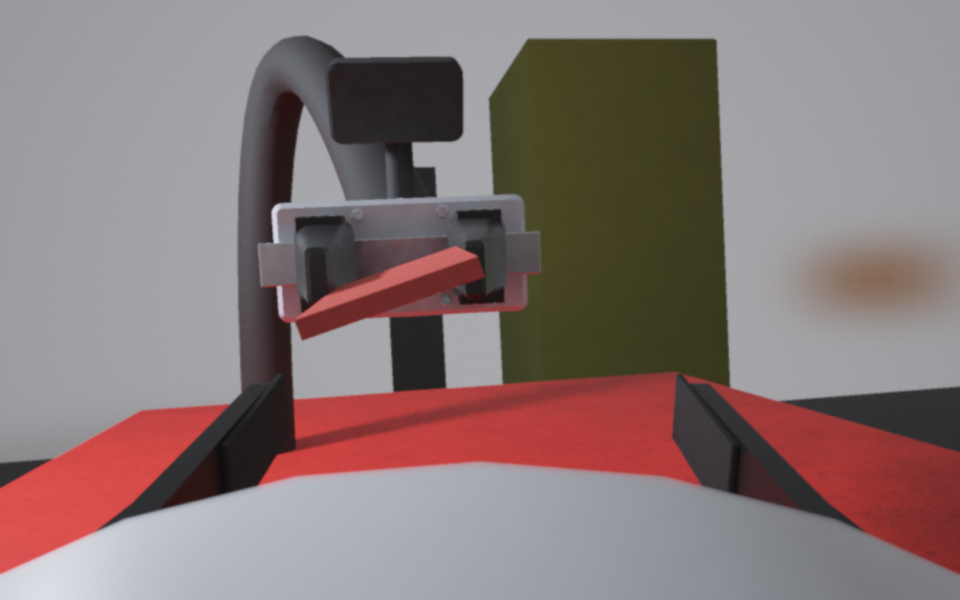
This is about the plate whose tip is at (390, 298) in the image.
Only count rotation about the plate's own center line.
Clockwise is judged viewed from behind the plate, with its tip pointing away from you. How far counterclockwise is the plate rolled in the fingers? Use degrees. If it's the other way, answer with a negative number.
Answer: -17
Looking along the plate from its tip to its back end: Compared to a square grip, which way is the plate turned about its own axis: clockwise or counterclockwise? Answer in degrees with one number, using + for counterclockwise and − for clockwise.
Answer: +17
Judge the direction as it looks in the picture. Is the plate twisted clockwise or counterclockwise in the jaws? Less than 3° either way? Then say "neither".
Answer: counterclockwise
